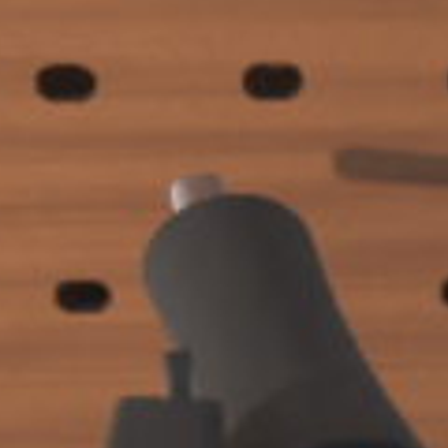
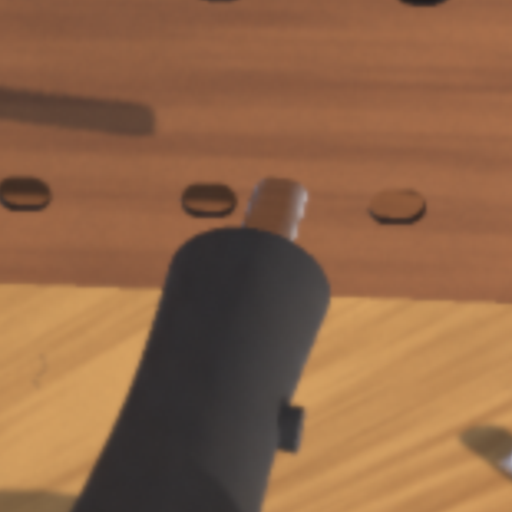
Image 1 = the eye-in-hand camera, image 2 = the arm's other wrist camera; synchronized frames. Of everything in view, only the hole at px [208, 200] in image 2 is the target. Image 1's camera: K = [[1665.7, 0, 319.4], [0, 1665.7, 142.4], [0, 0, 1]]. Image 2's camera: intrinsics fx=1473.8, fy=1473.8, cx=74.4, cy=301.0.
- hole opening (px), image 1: (272, 81)
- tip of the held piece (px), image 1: (198, 191)
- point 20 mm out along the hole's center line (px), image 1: (271, 195)
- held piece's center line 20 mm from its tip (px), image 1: (243, 296)
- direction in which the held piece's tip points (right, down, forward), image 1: [-0.23, -0.35, 0.91]
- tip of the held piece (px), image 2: (281, 192)
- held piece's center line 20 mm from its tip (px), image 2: (233, 328)
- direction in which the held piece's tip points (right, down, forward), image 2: [0.29, -0.57, 0.77]
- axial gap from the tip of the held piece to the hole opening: 9 mm
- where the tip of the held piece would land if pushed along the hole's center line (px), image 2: (277, 149)
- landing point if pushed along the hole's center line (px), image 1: (203, 140)
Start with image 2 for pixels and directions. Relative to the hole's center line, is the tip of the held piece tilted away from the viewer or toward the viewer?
toward
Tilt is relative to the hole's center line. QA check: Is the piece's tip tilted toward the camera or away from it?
The tip is tilted 5° toward the camera.
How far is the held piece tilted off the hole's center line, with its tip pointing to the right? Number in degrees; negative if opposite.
12
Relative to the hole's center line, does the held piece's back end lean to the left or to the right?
left
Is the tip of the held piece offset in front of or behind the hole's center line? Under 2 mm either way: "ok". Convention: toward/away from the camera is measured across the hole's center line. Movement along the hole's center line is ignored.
in front
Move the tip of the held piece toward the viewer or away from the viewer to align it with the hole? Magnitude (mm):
5 mm away
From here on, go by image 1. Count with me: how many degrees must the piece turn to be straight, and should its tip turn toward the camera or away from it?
7 degrees, toward the camera.
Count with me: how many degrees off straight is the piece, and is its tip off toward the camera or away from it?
7 degrees, away from the camera.
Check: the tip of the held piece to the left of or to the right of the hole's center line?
left
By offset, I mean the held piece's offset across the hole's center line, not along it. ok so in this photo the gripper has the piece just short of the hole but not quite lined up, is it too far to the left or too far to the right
too far to the left
